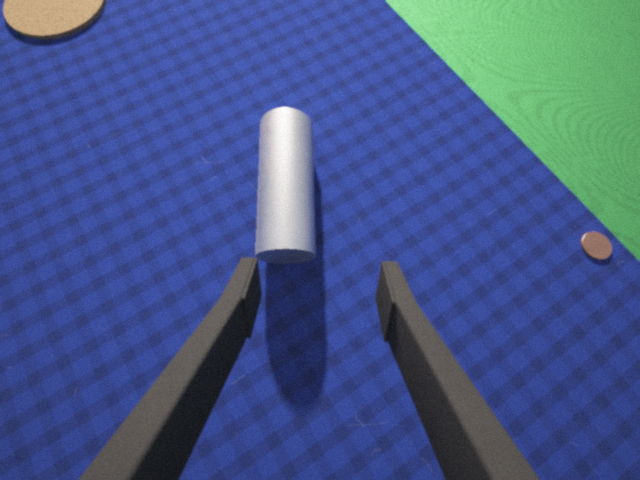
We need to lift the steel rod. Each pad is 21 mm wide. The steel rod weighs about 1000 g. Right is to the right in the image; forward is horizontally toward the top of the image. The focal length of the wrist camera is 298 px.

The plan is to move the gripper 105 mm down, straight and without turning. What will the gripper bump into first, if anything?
The table

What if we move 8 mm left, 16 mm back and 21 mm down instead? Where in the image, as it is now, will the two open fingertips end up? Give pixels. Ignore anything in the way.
(248, 317) and (354, 320)

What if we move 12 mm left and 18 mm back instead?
(228, 319) and (351, 323)

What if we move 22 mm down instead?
(267, 285) and (369, 287)

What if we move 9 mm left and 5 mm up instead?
(235, 275) and (358, 278)

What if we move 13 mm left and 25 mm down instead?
(243, 286) and (343, 288)

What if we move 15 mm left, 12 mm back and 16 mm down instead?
(233, 308) and (341, 311)
